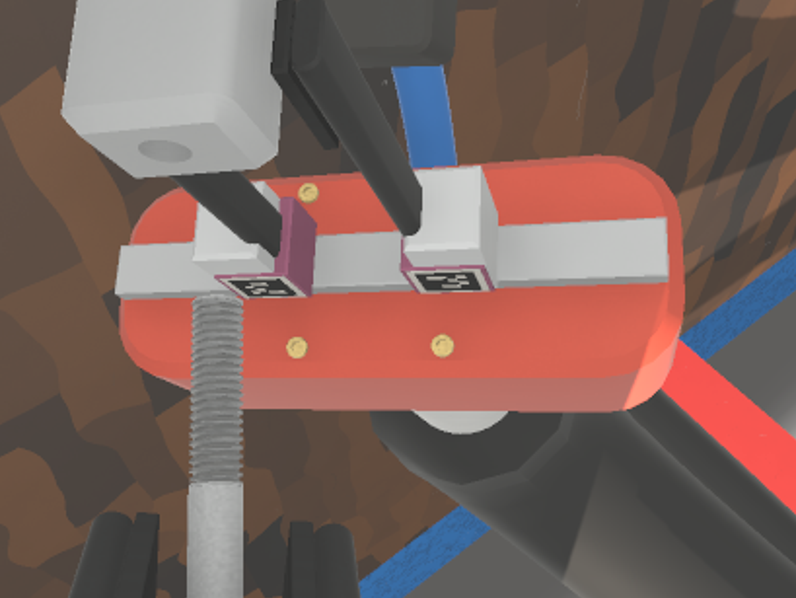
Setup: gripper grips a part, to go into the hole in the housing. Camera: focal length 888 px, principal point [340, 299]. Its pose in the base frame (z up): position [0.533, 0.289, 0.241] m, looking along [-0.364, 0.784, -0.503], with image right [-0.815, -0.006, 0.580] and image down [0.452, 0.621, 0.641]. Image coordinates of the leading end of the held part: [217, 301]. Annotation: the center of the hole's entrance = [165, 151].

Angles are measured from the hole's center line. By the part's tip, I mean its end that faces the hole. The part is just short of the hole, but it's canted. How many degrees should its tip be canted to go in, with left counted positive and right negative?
-4°
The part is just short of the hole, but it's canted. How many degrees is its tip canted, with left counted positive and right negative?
+4°
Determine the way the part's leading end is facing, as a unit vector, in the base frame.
[-0.51, -0.37, -0.78]
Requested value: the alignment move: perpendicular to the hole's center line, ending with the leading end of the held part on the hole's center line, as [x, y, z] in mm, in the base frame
[5.8, 6.6, -8.3]
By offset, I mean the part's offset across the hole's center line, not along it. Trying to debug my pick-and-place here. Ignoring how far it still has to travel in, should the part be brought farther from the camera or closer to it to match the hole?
Farther
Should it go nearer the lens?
No
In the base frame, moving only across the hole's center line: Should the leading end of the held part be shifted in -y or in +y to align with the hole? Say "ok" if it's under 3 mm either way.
+y
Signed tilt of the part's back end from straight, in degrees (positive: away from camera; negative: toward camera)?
-3°
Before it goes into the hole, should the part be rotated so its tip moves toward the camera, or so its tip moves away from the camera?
It should be rotated so its tip moves toward the camera.
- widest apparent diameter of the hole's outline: 55 px
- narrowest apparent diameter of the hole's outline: 21 px
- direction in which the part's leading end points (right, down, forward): [-0.03, -0.96, 0.29]
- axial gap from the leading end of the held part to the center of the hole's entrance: 21 mm
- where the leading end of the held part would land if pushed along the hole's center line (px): [233, 129]
